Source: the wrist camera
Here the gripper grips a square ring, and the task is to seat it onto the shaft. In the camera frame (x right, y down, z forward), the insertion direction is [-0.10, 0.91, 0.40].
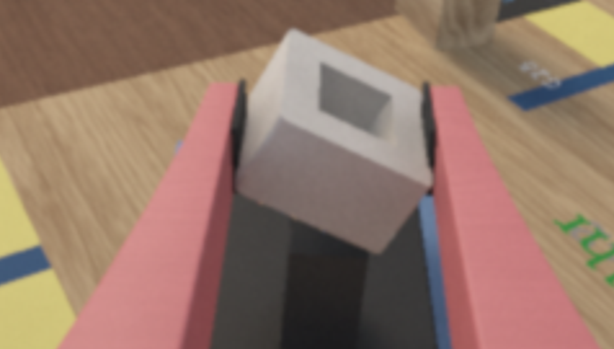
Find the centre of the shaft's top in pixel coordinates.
x=329, y=228

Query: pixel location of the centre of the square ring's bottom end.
x=311, y=170

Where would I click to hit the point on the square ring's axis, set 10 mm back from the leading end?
x=339, y=129

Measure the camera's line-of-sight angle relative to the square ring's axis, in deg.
56

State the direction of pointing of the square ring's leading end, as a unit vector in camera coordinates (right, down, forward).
[-0.48, 0.79, 0.37]

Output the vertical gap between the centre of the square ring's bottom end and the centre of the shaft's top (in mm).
7.8

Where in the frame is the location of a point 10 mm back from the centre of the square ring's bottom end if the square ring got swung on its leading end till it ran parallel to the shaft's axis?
x=316, y=122

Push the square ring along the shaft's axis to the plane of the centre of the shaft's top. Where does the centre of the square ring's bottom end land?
x=307, y=206

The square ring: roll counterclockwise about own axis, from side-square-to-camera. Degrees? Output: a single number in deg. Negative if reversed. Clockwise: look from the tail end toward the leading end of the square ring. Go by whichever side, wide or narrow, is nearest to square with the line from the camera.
19

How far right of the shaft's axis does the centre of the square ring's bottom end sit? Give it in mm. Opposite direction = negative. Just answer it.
-4.3

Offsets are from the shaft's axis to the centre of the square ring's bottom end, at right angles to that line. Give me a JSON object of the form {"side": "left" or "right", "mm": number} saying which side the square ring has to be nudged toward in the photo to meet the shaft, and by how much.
{"side": "right", "mm": 4.3}

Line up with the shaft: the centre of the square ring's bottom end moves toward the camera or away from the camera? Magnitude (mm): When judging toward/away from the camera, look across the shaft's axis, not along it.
5.0 mm toward

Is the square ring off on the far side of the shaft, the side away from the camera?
Yes
